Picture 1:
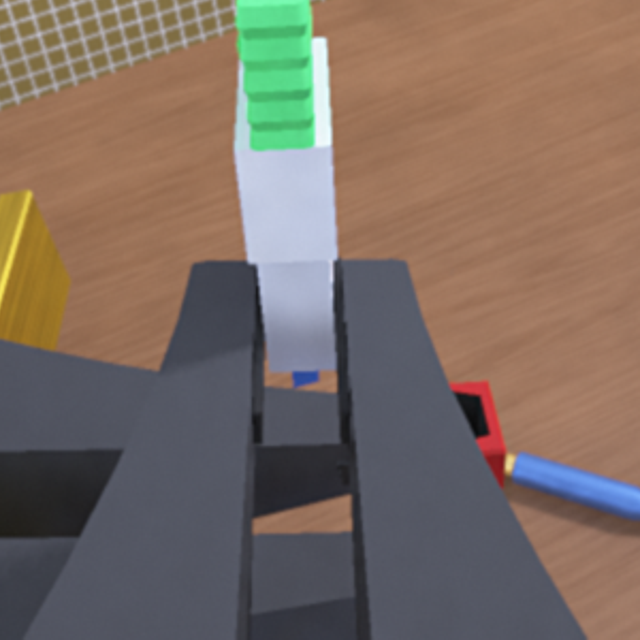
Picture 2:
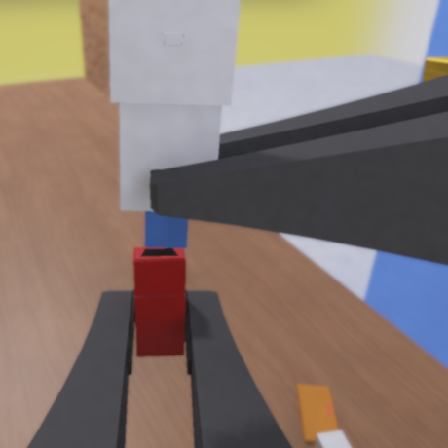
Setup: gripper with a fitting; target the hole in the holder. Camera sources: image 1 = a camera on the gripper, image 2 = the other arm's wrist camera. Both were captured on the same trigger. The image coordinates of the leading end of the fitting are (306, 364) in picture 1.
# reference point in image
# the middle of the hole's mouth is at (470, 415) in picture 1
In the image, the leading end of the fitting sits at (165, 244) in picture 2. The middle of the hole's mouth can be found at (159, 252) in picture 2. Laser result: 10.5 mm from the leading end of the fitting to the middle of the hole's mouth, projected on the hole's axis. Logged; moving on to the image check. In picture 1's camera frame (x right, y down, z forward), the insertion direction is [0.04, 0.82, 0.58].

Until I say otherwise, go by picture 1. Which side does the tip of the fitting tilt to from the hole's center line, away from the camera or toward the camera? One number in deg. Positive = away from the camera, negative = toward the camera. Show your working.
If it were straight, the fitting would be seen about 42° from end-on
It's seen about 41° from end-on
Its back end leans 42 - 41 = 1° toward the camera, so its tip points away from the camera
=> 1
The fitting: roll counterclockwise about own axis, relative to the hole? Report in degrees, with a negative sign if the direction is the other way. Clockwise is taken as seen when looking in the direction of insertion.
-3
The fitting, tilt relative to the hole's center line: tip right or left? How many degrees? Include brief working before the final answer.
Tip at (306, 364)
30 mm back along its center line: (287, 142)
If it were straight, that would be at (295, 135)
The difference has a component of 7.6 px left
At about 11.04 px/mm, that's 7.6 / 11.04 = 0.7 mm
Its back end leans asin(0.7 / 30) = 1° that way, so its tip points right
=> right, 1°
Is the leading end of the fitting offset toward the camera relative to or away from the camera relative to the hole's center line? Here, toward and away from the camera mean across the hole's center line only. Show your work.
Picture 1: tip at (306, 364), hole at (470, 415)
Picture 2: tip at (165, 244), hole at (159, 252)
Let g be the gap along the axis, d the offset away from picture 1's camera, and s the offset to the right in picture 1
s ≈ -18.0 mm
In picture 1 it looks 3.0 mm out along the axis: 0.65 g + 0.76 d + 0.08 s = 3.0
In picture 2 it looks 1.3 mm out along the axis: 0.9 g + 0.05 d + 0.44 s = 1.3
Solving: g = 10.4 mm, d = -3.1 mm
=> toward
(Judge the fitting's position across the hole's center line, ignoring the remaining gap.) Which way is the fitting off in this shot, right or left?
It's off to the left.
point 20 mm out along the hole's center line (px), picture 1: (481, 285)
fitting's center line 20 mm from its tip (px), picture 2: (169, 119)
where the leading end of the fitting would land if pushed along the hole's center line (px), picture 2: (165, 300)
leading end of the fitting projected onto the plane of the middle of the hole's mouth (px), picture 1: (308, 428)
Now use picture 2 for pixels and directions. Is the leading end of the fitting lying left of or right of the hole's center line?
right
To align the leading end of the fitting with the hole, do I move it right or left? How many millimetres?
left, 1.2 mm
